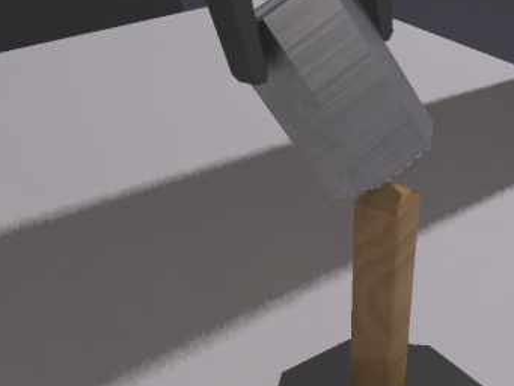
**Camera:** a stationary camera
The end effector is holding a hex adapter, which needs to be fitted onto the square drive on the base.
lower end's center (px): (384, 160)
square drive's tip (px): (387, 192)
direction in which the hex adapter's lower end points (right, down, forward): [0.51, 0.73, 0.46]
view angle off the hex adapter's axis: 72°
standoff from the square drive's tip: 8 mm
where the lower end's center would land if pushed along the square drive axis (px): (382, 190)
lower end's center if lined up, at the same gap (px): (389, 162)

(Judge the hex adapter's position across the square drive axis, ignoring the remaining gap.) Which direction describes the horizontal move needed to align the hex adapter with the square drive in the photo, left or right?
Right

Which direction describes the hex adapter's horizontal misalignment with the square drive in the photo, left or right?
Left

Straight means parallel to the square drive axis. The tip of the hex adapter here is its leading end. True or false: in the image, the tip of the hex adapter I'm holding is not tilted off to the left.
True

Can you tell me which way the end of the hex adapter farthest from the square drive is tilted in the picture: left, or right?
Left

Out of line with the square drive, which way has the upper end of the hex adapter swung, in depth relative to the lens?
Away from the lens

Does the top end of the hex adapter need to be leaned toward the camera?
Yes

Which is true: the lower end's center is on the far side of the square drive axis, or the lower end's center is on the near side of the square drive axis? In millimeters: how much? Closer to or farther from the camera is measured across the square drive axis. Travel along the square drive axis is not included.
1 mm to the far side
